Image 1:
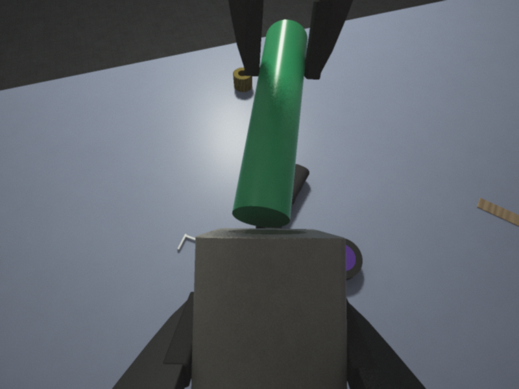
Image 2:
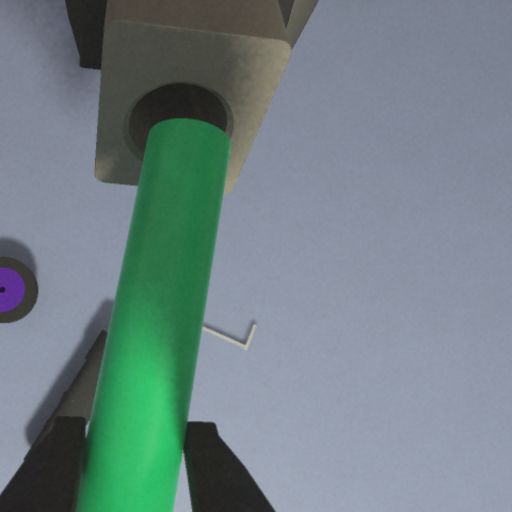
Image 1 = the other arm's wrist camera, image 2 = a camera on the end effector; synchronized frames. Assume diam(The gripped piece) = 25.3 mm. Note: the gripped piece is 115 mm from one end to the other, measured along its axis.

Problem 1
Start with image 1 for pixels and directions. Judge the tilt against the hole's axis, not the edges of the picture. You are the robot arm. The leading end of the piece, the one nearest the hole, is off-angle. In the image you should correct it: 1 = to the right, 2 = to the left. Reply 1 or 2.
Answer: 1

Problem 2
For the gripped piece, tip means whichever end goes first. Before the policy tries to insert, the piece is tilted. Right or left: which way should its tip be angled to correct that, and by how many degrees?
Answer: Right, 7 degrees

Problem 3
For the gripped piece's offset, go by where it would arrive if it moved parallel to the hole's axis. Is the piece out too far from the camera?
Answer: No

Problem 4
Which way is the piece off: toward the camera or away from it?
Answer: Toward the camera, 1.0 mm.

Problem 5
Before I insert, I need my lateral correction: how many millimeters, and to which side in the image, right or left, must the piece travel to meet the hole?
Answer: 3.2 mm, right

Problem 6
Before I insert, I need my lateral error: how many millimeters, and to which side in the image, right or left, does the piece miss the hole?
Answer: 3.2 mm, left

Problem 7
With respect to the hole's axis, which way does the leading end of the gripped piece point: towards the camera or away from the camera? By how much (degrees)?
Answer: towards, 21°

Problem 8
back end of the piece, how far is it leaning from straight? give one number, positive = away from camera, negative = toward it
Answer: +21°
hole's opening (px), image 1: (268, 231)
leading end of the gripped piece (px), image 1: (260, 217)
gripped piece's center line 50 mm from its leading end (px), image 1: (274, 125)
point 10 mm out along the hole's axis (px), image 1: (268, 208)
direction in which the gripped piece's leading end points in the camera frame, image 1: [-0.14, 0.90, -0.42]
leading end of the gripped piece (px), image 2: (189, 142)
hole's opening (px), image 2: (177, 130)
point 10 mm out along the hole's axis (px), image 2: (178, 152)
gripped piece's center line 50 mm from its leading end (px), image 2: (160, 301)
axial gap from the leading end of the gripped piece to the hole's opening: 6.0 mm
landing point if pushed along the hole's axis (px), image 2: (188, 128)
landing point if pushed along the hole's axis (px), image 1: (260, 231)
